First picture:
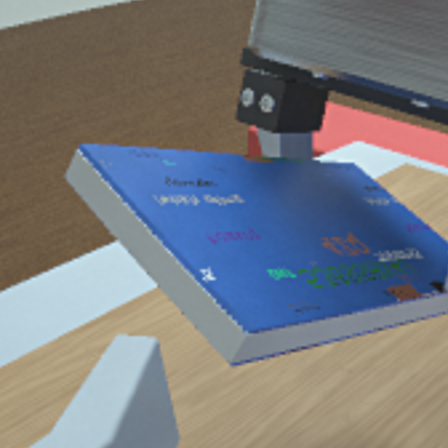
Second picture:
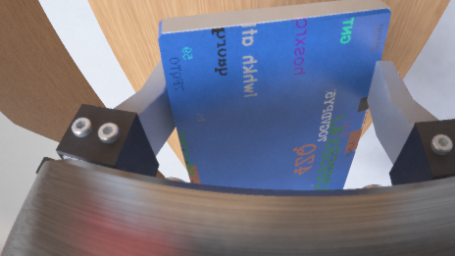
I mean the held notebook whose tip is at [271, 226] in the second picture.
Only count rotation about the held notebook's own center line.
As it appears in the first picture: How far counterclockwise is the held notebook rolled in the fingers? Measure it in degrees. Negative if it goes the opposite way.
-19

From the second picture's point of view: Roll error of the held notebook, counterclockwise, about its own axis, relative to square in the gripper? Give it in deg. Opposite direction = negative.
19

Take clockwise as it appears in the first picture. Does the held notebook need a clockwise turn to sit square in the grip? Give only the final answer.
no

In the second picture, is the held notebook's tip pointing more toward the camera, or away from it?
away

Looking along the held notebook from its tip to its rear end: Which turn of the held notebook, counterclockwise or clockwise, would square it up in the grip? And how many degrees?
counterclockwise, 19°
